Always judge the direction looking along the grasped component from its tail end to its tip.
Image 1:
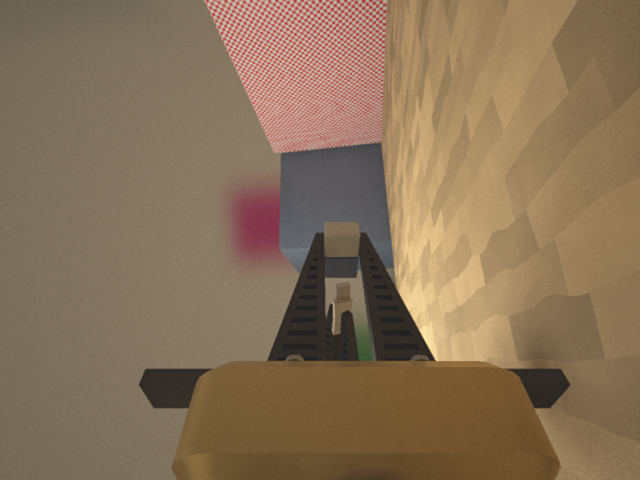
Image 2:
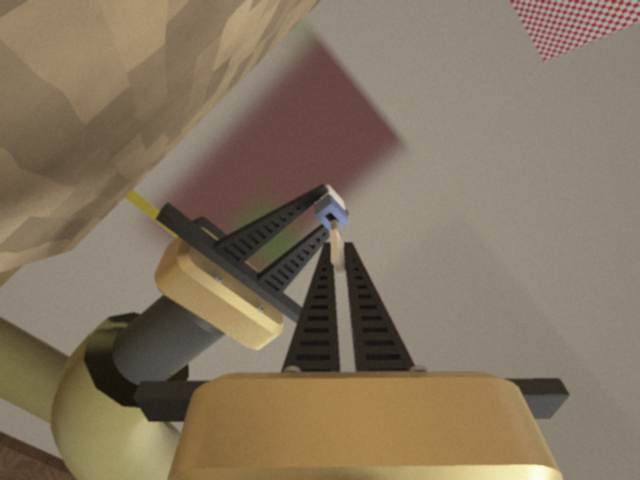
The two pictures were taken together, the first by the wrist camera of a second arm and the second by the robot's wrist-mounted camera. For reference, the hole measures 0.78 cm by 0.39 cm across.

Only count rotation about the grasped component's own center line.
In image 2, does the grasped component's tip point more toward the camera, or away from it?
away
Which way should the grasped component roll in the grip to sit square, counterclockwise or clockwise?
clockwise
